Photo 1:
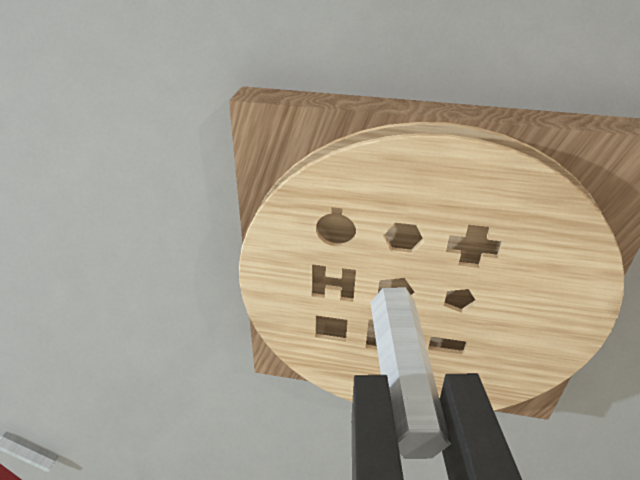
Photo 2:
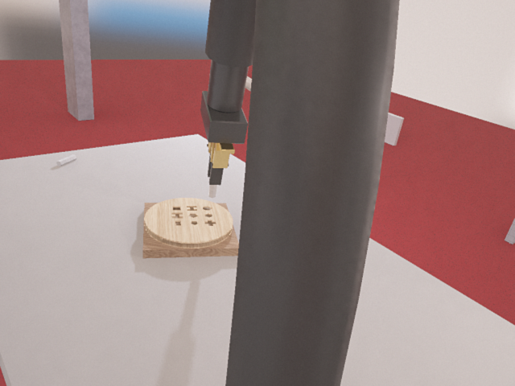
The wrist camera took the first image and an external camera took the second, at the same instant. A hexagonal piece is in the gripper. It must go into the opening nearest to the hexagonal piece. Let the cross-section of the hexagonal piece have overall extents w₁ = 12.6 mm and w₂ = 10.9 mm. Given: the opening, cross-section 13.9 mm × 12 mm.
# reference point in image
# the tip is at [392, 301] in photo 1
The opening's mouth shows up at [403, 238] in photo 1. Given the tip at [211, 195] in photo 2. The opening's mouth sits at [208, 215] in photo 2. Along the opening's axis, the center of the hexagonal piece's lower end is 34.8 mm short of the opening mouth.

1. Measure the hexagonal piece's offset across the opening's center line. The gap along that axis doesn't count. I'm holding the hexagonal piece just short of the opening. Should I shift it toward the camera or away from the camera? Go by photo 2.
I should shift it toward the camera.
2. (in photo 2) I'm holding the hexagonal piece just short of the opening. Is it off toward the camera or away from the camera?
It's off away from the camera.
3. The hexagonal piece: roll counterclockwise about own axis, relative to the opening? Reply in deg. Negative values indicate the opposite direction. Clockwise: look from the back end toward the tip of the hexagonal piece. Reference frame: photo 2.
2
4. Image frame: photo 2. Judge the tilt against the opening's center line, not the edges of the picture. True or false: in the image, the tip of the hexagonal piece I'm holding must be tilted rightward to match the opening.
True
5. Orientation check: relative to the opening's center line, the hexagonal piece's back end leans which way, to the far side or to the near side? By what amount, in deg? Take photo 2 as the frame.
11° to the near side
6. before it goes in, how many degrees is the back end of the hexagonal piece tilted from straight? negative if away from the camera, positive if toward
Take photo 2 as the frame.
+11°
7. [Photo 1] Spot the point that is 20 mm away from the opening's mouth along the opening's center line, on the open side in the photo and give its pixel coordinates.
[401, 276]
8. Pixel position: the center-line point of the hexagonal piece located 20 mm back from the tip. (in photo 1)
[403, 356]
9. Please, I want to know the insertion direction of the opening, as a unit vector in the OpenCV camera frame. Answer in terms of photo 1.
[0.17, -0.58, 0.80]
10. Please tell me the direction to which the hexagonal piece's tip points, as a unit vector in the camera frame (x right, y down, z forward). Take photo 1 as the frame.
[-0.01, -0.58, 0.81]
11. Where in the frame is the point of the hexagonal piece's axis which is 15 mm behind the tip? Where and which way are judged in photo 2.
[212, 188]
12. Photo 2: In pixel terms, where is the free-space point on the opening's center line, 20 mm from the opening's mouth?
[209, 204]
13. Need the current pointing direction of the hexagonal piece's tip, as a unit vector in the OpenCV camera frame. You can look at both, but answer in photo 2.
[-0.17, 0.78, 0.60]
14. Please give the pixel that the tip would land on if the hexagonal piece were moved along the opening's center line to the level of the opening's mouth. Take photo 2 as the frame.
[210, 214]
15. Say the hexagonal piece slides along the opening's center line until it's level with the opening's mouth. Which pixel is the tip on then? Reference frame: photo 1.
[397, 230]
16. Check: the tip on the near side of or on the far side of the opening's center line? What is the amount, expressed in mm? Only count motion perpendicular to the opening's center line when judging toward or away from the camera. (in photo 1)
3.3 mm to the near side
